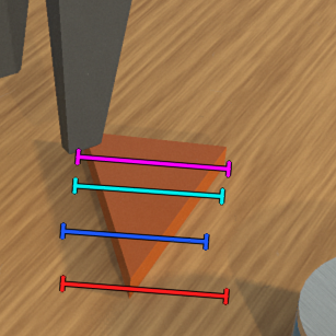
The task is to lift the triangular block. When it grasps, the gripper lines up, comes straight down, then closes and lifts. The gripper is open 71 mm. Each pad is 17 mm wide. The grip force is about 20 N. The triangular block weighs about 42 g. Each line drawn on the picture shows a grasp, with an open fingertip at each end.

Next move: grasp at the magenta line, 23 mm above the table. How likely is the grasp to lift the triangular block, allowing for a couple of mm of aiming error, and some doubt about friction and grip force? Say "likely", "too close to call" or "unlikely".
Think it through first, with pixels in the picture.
Open fingertips: (78, 156) and (228, 169)
Way in: clear.
Between the pads: nothing. They close 11 mm short of it.
Answer: unlikely
